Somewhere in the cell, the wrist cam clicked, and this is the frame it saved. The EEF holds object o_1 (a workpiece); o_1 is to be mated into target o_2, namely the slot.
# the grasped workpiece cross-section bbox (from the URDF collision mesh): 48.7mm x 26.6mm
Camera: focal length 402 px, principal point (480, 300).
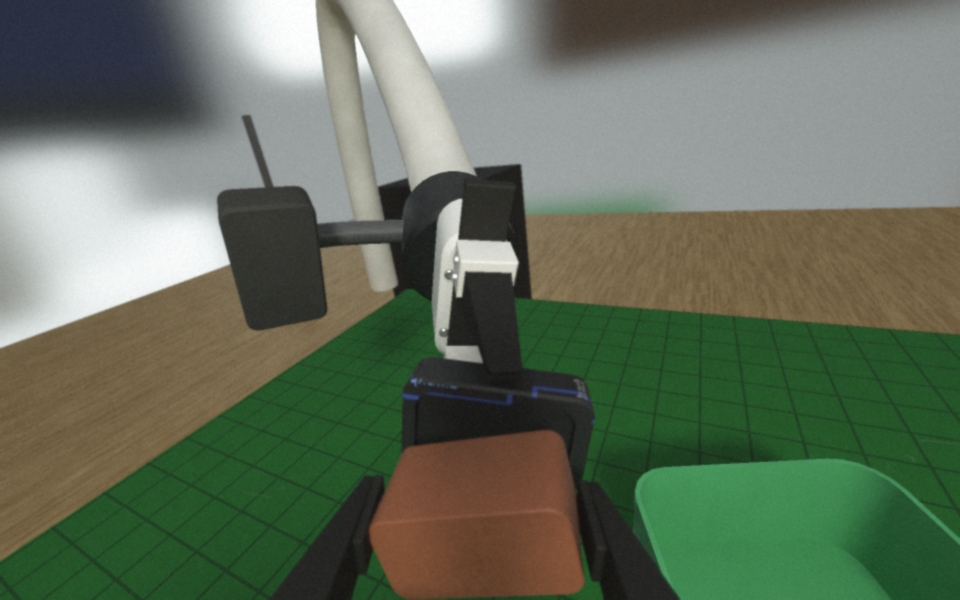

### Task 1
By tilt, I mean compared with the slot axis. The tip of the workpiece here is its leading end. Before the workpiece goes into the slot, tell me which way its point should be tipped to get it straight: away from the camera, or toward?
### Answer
Away

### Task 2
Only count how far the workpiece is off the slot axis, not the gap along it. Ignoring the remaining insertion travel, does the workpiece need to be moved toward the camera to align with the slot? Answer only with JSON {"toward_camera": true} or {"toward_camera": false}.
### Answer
{"toward_camera": true}

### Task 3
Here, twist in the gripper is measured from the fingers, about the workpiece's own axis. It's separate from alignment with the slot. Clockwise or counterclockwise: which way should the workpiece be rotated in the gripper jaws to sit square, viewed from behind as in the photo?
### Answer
Clockwise

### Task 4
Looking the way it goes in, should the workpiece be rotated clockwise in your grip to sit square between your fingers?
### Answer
Yes

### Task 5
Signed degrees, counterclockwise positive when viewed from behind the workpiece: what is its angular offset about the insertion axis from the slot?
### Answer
+19

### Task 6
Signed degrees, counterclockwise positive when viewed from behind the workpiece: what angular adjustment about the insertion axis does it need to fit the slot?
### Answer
-19
